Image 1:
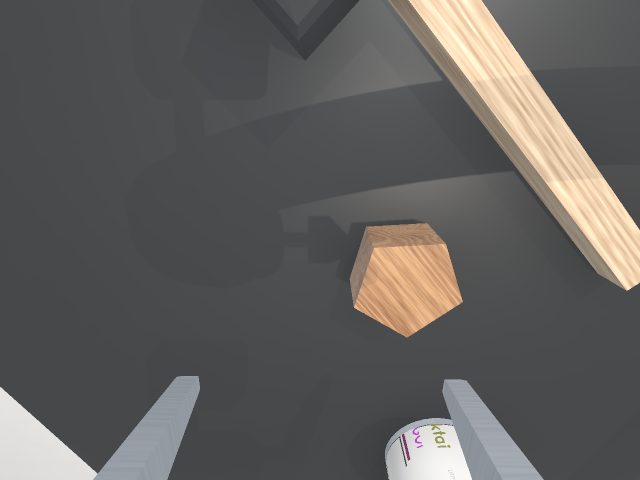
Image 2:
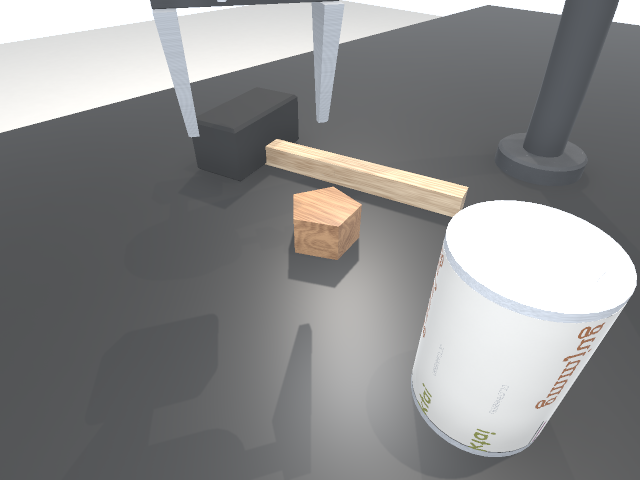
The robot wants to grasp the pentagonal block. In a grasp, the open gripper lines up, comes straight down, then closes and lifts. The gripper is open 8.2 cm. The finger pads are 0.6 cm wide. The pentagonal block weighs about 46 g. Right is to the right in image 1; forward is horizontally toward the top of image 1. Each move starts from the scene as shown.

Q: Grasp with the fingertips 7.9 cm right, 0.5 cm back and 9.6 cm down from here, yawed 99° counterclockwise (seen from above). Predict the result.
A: It slips out as the fingers close.

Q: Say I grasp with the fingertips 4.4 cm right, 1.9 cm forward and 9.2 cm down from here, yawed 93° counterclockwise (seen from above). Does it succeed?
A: No.

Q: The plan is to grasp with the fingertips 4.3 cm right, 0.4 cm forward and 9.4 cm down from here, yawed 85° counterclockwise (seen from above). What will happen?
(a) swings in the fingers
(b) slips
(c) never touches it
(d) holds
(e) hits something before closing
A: d

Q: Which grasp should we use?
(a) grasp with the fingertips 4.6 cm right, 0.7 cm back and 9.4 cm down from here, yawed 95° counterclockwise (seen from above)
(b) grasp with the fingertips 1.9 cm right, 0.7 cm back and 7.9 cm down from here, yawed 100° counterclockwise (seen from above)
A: (a)

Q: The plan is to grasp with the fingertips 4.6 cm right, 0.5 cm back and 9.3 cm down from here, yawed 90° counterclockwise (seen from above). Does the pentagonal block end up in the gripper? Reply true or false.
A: true

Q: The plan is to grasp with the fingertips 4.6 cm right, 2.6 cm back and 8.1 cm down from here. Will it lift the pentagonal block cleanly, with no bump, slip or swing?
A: No.

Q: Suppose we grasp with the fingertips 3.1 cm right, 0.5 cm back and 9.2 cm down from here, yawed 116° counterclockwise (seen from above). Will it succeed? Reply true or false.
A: true

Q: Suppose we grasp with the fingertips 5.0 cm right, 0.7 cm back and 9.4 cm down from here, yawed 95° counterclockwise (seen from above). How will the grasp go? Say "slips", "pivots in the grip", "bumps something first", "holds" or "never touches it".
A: holds

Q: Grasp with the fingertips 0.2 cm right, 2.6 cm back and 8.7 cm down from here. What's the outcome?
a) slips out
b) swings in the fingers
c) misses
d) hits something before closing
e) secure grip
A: d

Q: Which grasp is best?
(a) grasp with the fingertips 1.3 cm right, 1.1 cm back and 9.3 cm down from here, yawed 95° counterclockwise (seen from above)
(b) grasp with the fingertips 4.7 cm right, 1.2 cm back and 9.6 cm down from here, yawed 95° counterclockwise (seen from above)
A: (b)

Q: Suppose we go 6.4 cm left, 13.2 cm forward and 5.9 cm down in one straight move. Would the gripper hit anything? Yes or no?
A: Yes
